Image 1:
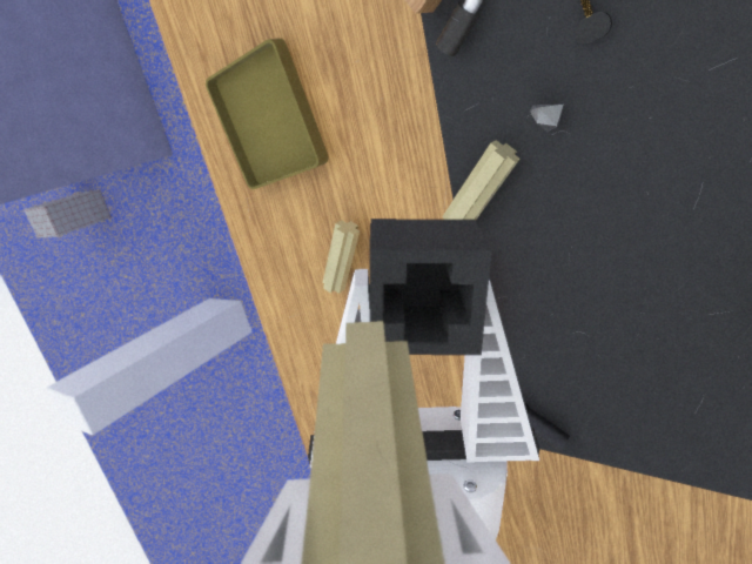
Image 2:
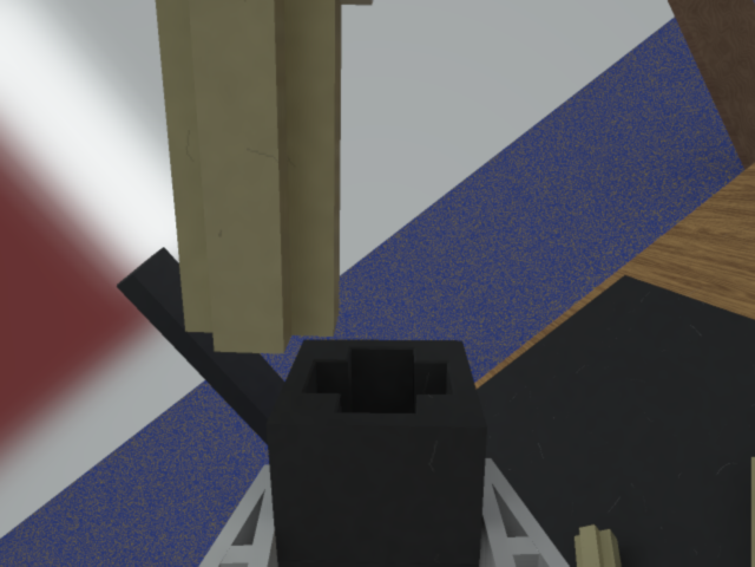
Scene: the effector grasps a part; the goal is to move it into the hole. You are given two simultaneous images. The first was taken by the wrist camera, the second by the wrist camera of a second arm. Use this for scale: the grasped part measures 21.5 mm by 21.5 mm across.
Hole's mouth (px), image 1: [427, 304]
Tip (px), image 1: [365, 357]
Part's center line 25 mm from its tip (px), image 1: [367, 422]
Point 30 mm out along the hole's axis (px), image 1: [439, 364]
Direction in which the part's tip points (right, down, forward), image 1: [-0.04, -0.44, 0.90]
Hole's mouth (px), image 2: [379, 375]
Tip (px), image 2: [266, 321]
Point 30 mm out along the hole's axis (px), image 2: [378, 203]
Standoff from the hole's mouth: 13.3 mm
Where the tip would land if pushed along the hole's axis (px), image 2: [272, 399]
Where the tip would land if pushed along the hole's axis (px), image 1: [366, 332]

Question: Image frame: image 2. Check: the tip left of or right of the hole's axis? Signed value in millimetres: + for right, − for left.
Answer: -18.1

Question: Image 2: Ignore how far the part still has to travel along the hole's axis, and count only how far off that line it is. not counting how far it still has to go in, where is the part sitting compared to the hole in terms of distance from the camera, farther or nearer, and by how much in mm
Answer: nearer, 6.3 mm

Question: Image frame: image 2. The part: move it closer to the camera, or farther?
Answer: Farther

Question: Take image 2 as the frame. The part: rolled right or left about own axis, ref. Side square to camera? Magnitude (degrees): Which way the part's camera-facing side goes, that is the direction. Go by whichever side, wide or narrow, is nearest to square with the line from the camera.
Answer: 13.1° left

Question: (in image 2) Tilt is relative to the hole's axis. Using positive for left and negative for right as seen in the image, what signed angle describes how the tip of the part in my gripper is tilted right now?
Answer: 2.0°

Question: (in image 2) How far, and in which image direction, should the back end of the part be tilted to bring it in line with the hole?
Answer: 2.0° to the left

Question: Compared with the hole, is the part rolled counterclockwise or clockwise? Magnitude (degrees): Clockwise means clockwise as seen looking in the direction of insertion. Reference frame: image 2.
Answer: 1.2° counterclockwise

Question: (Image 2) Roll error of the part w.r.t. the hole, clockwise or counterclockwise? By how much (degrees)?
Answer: 1.2° counterclockwise

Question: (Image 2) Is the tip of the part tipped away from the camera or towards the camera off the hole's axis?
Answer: Away

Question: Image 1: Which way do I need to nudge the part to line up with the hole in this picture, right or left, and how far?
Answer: Right, 17.6 mm

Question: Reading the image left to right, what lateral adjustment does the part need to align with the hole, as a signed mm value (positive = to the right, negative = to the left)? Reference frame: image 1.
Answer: +17.6 mm
